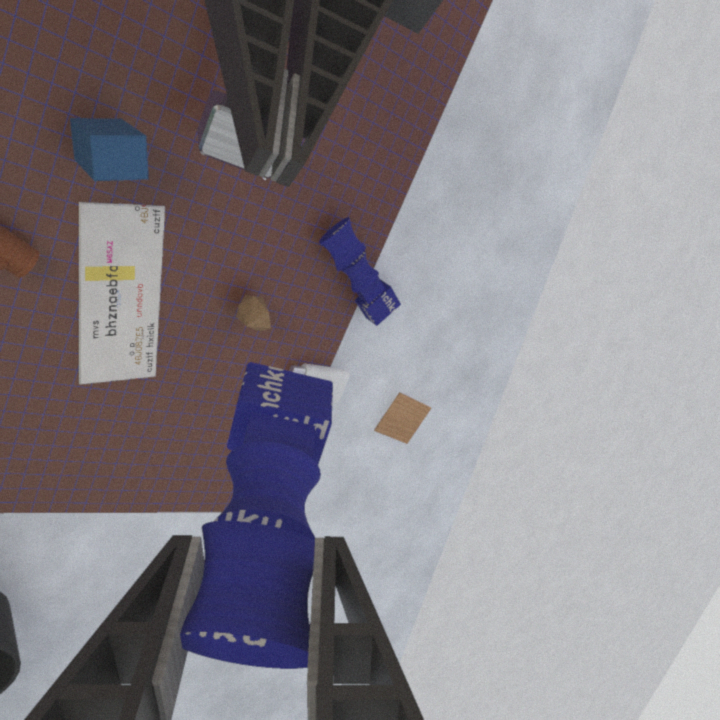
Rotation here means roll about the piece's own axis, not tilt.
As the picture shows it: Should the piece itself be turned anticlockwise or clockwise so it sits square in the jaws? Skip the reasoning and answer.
Anticlockwise
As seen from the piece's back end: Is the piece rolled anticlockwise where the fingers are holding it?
No
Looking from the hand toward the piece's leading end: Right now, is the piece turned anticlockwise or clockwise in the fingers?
Clockwise
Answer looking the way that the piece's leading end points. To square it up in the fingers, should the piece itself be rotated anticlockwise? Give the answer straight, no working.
Yes
